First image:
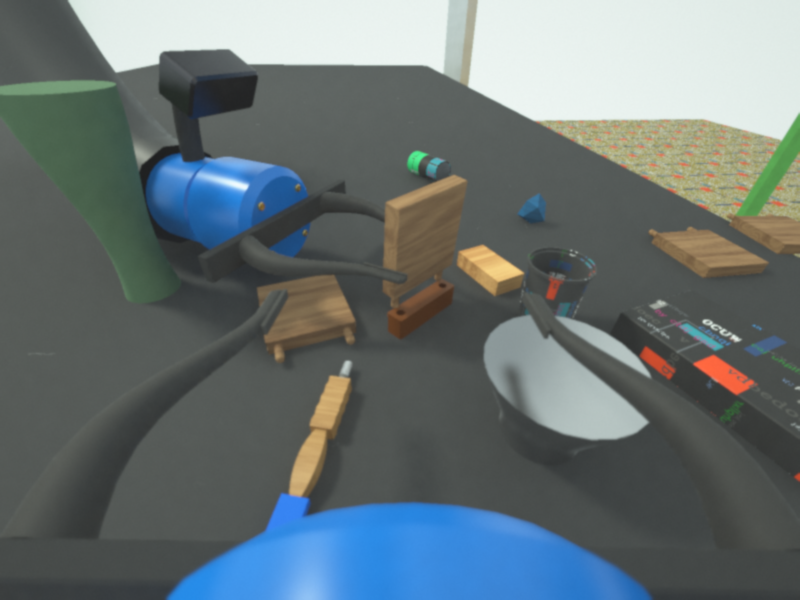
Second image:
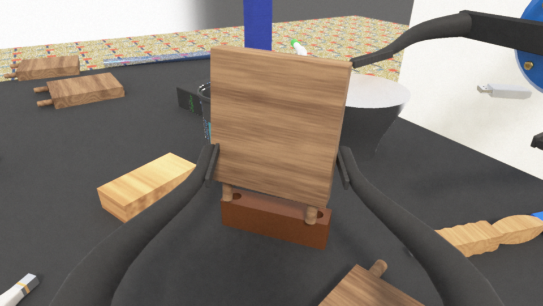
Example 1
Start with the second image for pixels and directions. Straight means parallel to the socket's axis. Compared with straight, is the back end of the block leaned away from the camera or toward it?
Away from the camera

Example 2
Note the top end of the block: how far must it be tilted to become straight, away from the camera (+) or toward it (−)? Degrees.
-4°

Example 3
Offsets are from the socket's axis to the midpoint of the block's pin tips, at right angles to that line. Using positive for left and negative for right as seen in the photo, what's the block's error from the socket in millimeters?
+3.4 mm

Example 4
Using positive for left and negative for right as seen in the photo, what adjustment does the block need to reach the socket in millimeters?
-3.4 mm

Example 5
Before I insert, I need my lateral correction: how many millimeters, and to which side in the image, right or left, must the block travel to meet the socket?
3.4 mm, right

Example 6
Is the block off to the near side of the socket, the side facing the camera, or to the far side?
near

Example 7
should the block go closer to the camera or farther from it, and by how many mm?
farther from the camera, 5.1 mm

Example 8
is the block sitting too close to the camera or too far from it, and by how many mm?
too close to the camera, 5.1 mm

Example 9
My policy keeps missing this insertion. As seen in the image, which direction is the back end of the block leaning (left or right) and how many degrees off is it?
Right, 3 degrees

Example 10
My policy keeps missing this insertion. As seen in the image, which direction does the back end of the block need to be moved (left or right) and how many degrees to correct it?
Left, 3 degrees

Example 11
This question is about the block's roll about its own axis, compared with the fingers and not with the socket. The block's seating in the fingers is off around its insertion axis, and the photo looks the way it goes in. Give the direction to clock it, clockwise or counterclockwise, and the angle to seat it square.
counterclockwise, 20°

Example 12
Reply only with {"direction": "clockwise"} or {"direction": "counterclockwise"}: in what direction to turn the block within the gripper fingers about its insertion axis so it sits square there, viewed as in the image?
{"direction": "counterclockwise"}
